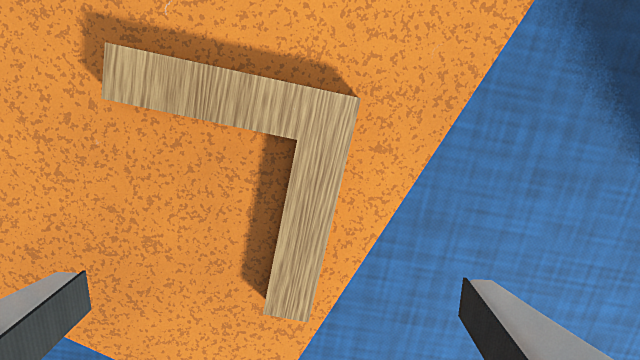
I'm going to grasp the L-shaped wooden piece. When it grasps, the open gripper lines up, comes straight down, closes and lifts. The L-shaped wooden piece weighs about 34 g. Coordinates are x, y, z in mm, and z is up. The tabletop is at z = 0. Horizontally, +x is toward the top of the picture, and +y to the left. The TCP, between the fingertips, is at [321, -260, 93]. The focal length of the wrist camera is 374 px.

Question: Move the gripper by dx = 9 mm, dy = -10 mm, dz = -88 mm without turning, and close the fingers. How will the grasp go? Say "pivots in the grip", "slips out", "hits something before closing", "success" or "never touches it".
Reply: success

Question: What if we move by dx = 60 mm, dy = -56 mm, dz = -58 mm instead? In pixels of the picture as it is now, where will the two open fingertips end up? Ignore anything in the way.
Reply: [319, 52] and [575, 57]
